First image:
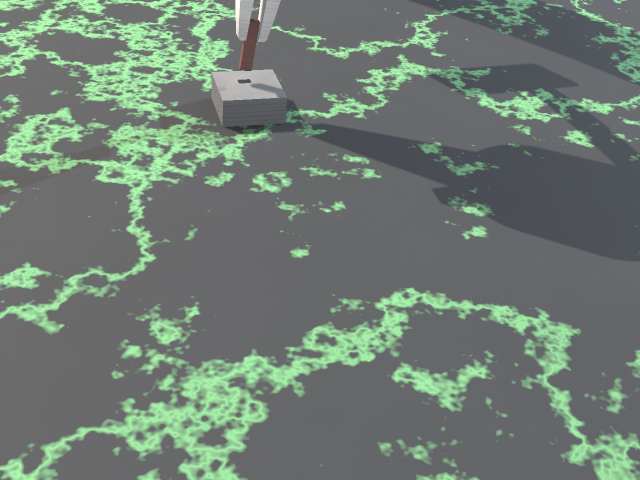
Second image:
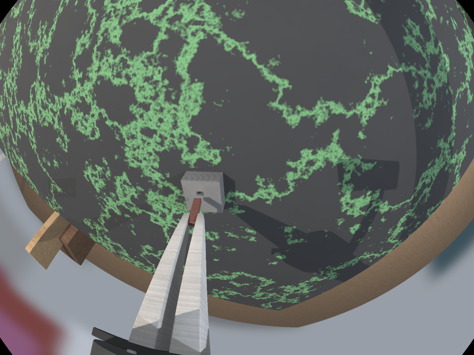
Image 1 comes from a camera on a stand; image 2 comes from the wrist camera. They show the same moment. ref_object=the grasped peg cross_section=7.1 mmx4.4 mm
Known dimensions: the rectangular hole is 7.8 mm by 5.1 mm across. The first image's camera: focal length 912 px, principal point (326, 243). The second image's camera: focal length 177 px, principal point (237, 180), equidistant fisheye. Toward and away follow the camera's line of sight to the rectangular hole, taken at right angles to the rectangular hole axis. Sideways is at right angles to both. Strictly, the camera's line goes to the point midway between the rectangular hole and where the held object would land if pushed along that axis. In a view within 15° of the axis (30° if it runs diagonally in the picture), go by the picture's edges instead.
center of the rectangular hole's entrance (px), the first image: (244, 81)
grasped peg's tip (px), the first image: (245, 69)
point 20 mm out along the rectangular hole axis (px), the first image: (245, 49)
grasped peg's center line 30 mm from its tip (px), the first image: (253, 20)
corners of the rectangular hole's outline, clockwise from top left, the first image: (237, 79), (250, 79), (252, 82), (238, 83)
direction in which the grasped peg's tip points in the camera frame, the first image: [-0.20, 0.81, 0.54]
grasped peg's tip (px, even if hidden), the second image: (197, 199)
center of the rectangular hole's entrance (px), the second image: (199, 193)
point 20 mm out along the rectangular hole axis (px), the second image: (193, 207)
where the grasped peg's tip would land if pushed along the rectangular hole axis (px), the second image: (200, 194)
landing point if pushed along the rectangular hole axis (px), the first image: (244, 81)

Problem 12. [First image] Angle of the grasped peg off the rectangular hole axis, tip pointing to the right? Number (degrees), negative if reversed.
-7
